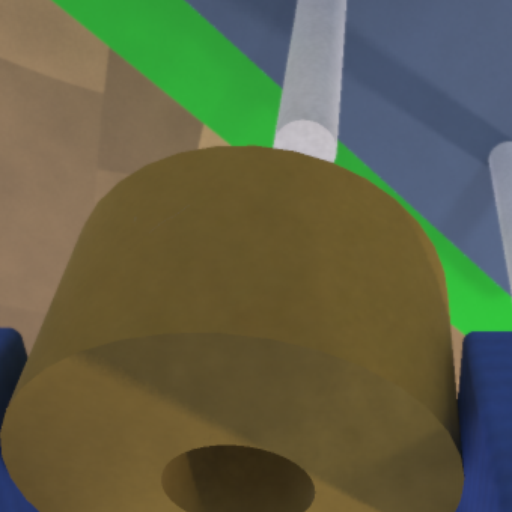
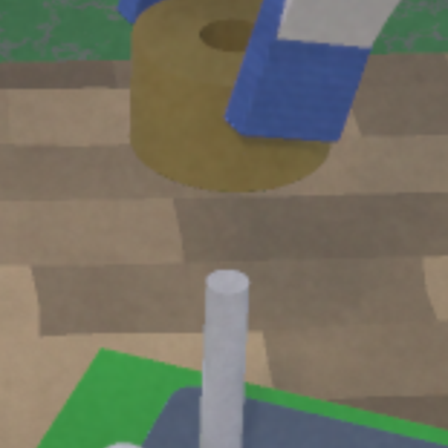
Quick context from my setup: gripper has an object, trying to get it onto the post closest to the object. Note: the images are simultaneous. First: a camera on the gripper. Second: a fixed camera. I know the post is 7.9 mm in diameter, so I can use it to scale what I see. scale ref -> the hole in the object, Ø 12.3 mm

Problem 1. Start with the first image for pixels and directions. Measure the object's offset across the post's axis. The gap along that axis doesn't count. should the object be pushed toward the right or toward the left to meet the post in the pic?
toward the right
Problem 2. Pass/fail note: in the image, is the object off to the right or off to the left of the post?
Off to the left
